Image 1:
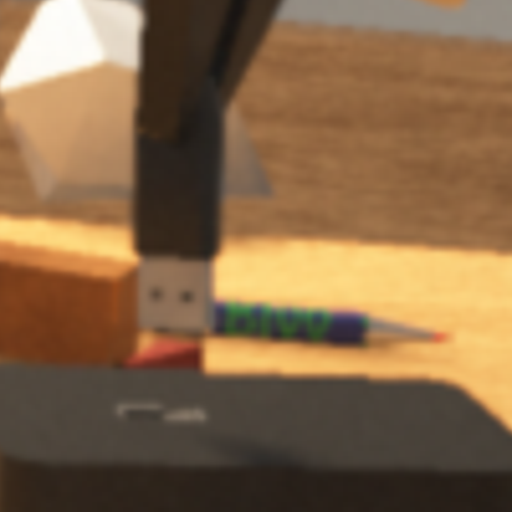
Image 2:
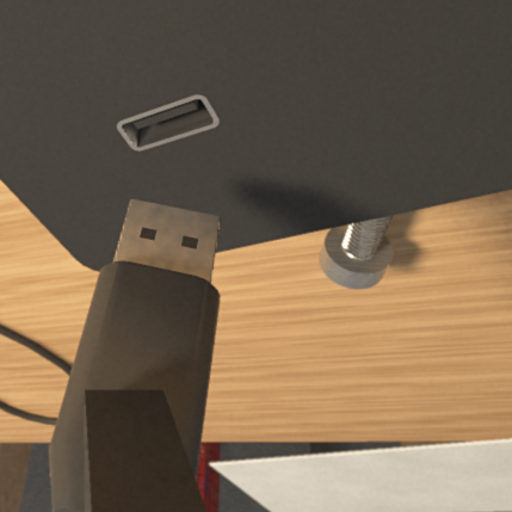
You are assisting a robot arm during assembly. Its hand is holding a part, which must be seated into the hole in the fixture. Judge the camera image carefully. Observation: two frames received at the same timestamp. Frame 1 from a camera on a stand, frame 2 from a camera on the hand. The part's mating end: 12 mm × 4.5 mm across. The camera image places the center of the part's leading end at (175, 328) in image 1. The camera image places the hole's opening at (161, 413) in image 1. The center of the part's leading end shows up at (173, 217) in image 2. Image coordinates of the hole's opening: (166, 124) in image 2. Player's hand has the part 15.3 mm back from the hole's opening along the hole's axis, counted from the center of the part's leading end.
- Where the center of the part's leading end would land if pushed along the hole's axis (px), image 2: (180, 137)
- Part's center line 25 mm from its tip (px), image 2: (139, 379)
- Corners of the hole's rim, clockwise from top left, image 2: (119, 125), (200, 97), (215, 123), (136, 148)
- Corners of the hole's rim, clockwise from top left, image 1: (119, 408), (195, 410), (202, 418), (126, 416)
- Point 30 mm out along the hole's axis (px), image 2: (148, 298)
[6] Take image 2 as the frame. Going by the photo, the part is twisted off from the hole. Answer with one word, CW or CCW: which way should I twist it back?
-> CCW
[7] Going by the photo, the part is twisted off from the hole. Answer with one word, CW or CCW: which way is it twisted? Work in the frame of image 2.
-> CW
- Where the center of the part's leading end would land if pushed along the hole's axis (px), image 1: (168, 418)
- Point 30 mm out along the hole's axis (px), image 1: (175, 237)
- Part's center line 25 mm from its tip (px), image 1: (178, 177)
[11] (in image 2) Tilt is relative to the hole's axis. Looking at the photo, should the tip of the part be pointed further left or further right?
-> It should be pointed further left.
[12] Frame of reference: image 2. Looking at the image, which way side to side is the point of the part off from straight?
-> Right
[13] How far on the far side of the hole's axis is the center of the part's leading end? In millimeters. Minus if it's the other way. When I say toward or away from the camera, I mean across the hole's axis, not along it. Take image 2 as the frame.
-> +2.5
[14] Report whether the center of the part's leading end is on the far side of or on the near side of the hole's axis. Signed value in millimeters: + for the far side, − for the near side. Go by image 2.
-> +2.5
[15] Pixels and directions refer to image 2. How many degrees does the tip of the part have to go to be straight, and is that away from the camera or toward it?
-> 4°, toward the camera
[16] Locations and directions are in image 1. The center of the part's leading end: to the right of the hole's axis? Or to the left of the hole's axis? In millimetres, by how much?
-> Right, 1.3 mm
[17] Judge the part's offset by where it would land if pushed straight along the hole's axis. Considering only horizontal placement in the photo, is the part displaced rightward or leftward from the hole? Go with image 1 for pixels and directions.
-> It's displaced rightward.
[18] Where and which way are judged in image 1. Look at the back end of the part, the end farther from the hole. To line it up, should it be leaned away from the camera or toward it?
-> Toward it
